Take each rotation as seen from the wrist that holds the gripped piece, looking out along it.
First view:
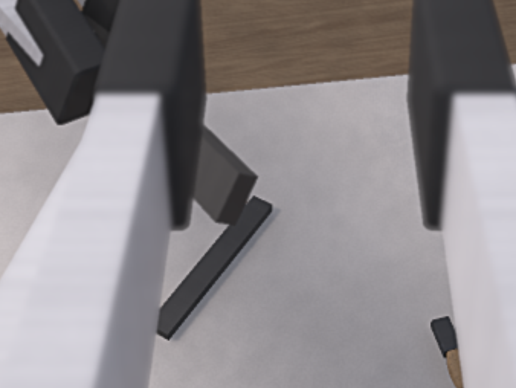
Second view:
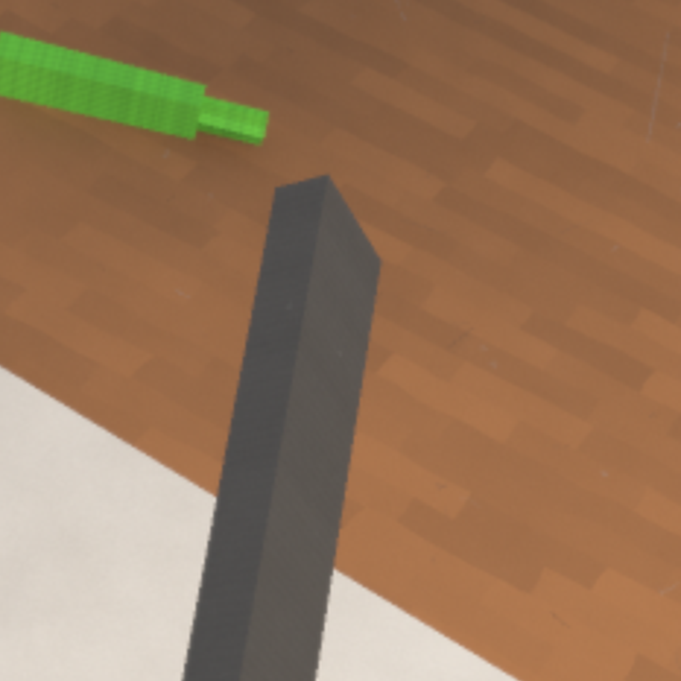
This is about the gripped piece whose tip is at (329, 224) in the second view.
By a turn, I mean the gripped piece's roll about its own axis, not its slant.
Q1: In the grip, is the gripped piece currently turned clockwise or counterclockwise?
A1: counterclockwise

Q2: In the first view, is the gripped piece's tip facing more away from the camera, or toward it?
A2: toward
